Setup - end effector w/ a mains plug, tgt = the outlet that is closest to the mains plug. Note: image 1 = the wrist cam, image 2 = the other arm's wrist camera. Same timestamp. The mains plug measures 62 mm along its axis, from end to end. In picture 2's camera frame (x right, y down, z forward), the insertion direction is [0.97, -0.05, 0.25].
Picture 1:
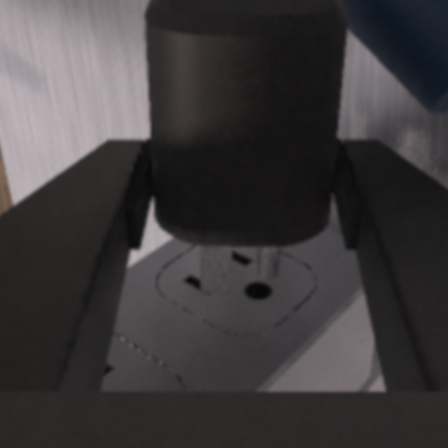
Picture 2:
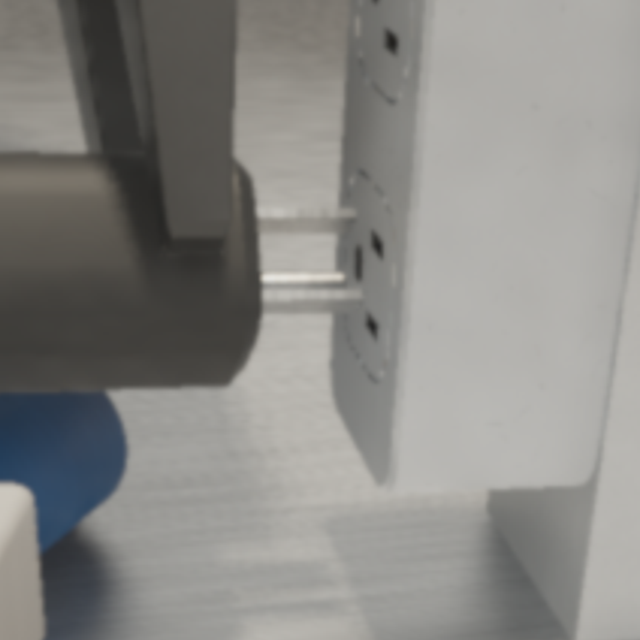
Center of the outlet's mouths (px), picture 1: (236, 279)
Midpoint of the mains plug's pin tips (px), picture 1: (240, 273)
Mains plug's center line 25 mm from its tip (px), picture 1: (242, 173)
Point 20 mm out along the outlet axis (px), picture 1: (237, 202)
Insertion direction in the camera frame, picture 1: [-0.01, 0.88, 0.47]
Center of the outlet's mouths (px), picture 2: (366, 275)
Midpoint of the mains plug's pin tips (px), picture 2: (350, 273)
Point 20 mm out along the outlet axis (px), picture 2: (237, 276)
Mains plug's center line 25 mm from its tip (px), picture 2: (188, 274)
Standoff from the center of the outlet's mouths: 2 mm
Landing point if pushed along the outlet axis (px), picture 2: (365, 272)
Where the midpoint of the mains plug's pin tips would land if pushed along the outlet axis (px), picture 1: (240, 281)
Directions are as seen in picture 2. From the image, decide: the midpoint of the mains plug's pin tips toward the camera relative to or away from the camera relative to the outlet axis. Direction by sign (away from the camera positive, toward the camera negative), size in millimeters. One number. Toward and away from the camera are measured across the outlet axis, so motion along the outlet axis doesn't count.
1
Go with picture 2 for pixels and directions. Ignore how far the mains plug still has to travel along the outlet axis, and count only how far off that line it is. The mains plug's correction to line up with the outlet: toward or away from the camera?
Toward
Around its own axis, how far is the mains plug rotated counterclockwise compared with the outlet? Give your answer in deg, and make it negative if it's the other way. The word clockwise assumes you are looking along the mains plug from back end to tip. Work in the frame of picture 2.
39
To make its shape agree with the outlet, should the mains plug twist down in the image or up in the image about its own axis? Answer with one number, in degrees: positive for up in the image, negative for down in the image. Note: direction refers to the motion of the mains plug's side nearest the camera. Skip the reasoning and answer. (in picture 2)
-39
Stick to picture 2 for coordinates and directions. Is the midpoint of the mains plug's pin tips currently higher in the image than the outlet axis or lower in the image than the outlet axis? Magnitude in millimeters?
0 mm
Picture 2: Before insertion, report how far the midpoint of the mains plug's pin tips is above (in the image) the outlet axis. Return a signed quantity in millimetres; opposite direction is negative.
0
